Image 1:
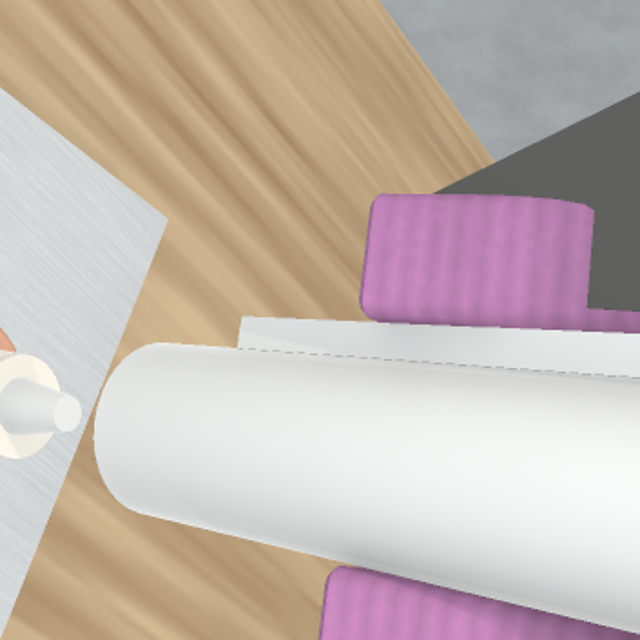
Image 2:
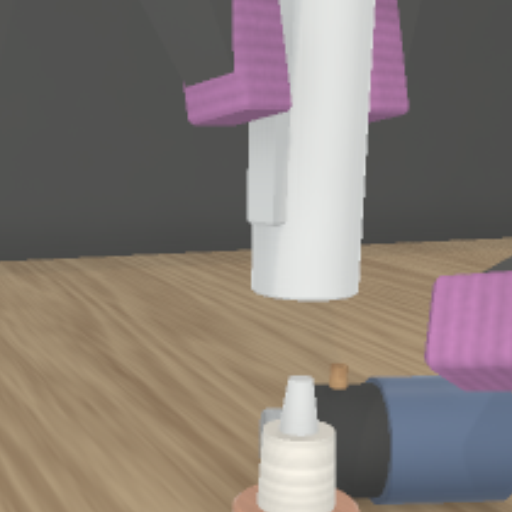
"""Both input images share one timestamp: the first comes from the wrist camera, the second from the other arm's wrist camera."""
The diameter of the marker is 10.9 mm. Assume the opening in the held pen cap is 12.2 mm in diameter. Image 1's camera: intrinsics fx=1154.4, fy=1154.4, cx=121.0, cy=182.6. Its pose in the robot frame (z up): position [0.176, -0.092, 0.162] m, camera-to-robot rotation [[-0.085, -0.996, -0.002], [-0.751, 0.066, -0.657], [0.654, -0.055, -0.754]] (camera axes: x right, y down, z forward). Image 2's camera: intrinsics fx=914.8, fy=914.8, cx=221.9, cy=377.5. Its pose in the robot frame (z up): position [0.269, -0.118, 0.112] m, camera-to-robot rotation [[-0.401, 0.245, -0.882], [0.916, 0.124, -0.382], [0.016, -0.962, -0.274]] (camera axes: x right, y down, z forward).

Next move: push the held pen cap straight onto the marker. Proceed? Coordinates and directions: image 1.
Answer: Yes. It's lined up and straight, so push it straight on.
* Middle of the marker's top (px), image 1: (67, 413)
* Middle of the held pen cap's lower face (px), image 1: (156, 427)
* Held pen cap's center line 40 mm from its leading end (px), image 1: (629, 500)
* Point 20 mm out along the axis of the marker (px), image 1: (226, 438)
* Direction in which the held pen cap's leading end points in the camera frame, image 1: [-0.65, 0.05, 0.75]
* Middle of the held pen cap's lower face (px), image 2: (304, 291)
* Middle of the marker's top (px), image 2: (300, 378)
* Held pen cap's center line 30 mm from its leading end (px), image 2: (314, 49)
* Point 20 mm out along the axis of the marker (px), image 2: (307, 229)
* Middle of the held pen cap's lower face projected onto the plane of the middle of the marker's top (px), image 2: (300, 378)
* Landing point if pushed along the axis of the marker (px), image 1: (67, 413)
